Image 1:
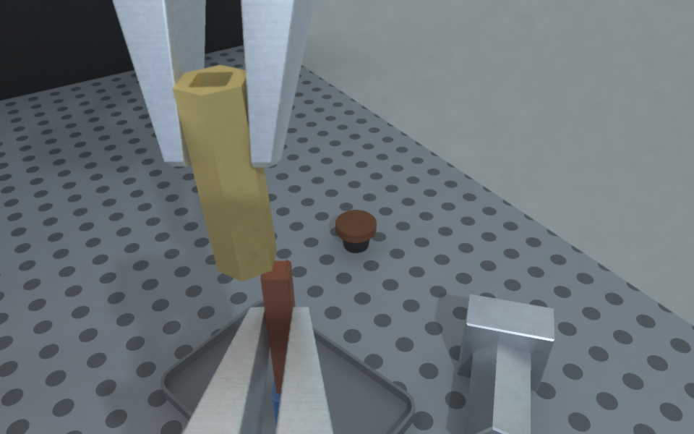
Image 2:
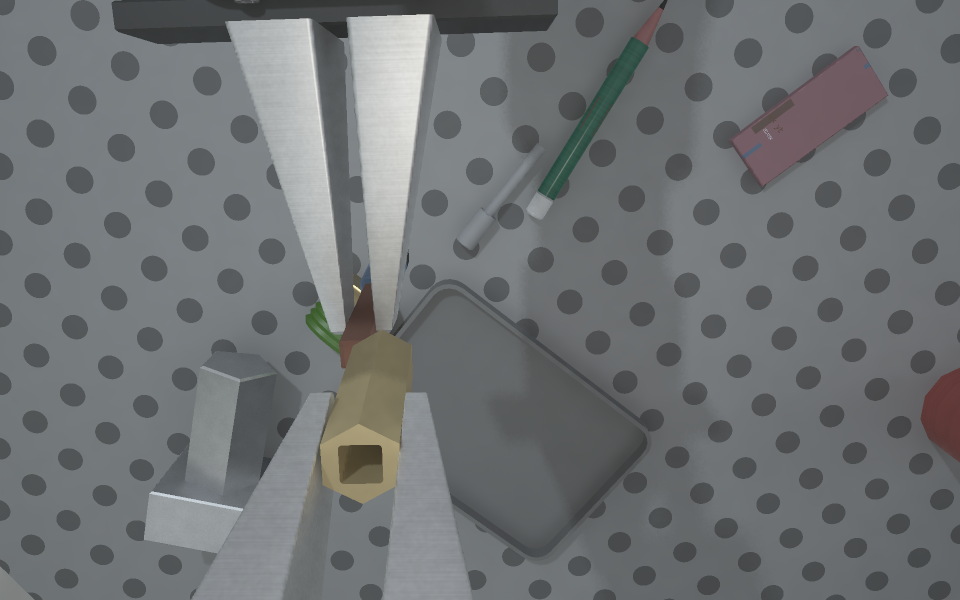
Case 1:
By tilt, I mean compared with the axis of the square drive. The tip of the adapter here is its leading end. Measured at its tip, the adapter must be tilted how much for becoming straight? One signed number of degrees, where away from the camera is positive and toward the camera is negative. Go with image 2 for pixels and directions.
-2°

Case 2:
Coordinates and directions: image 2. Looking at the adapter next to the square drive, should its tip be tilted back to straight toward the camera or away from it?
Its tip should be tilted back toward the camera.

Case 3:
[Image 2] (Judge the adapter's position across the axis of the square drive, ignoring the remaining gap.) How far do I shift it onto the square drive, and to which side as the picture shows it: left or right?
5.9 mm to the left

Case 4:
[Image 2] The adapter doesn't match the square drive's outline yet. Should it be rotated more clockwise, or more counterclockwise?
It should be rotated more counterclockwise.
